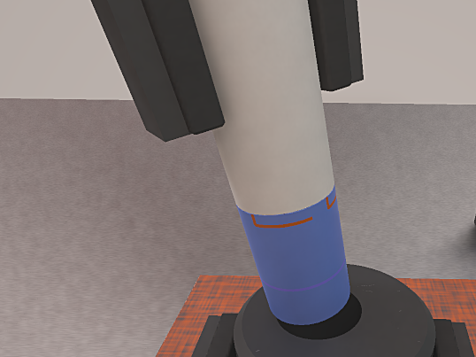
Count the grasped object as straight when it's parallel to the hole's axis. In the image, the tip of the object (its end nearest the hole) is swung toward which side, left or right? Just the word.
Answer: right
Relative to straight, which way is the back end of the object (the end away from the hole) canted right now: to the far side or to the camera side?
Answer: Camera side
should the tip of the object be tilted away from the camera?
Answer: no
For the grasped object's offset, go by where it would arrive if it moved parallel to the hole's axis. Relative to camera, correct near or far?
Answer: Near
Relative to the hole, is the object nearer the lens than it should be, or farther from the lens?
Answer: Farther
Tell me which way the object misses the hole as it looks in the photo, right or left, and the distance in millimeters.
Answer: Left, 2 millimeters
